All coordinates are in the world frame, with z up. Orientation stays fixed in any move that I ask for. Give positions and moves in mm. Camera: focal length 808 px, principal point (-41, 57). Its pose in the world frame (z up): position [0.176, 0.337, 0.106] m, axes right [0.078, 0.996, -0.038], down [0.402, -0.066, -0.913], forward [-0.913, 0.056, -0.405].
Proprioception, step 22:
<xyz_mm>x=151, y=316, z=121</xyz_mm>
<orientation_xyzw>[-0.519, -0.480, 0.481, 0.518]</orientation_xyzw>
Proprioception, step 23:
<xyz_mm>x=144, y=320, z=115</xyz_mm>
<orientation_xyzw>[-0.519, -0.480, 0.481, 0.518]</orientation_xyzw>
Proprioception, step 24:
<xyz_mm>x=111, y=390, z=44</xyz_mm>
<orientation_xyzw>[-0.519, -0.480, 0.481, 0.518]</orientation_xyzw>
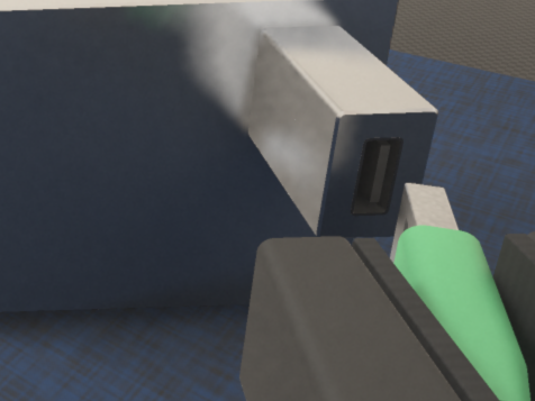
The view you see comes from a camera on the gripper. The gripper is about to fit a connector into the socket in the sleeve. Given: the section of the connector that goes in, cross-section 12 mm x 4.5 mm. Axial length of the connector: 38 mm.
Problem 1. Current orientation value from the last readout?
[-0.519, -0.480, 0.481, 0.518]
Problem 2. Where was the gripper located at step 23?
x=144, y=320, z=115
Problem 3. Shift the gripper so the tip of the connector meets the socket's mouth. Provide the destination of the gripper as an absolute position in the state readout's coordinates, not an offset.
x=99, y=392, z=43
